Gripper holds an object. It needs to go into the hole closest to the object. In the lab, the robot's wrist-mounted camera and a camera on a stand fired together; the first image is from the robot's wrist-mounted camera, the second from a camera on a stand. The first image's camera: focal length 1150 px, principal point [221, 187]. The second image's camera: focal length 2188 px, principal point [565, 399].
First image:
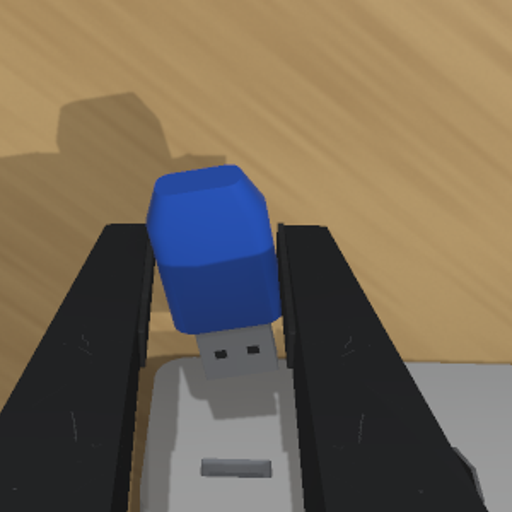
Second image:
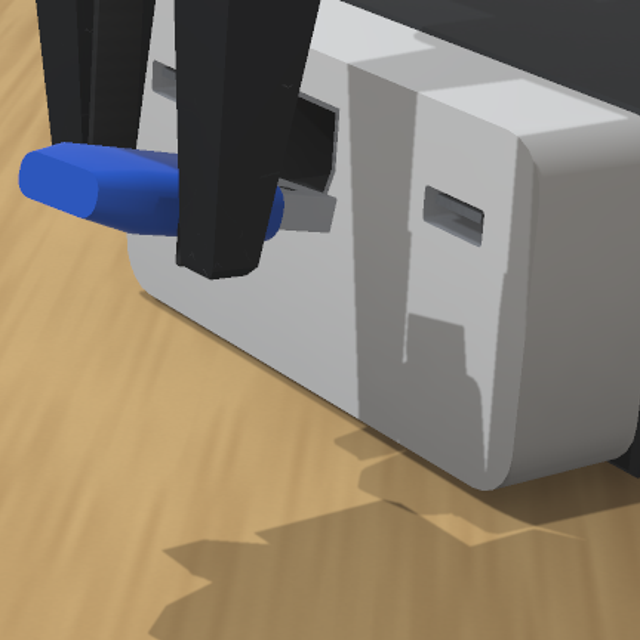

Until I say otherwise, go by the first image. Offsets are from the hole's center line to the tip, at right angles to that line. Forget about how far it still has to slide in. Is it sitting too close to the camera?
Yes
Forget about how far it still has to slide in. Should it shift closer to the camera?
No
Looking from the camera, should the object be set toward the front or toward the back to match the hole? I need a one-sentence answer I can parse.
It should be set toward the back.
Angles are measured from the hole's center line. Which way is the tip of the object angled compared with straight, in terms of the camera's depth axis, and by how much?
Away from the camera, 13°
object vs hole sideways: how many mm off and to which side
0.6 mm, right
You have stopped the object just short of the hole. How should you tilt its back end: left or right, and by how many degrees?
Right, 11°
